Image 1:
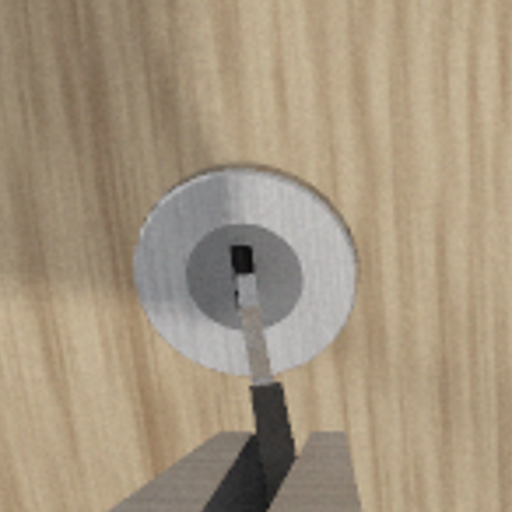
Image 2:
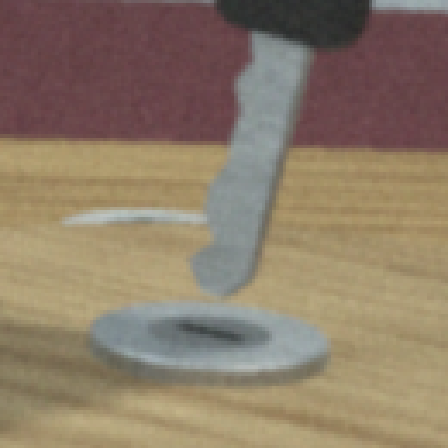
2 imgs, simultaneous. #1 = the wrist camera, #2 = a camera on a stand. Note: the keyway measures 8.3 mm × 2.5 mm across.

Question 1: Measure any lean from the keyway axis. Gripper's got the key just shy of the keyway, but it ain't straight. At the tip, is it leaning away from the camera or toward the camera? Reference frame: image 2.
Toward

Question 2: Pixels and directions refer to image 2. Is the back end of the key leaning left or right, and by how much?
Right, 10°

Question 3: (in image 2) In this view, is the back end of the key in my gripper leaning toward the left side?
No

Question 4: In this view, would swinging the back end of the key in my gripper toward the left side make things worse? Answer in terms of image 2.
No

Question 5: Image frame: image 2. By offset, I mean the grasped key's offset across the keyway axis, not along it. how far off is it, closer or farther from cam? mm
farther, 0.8 mm
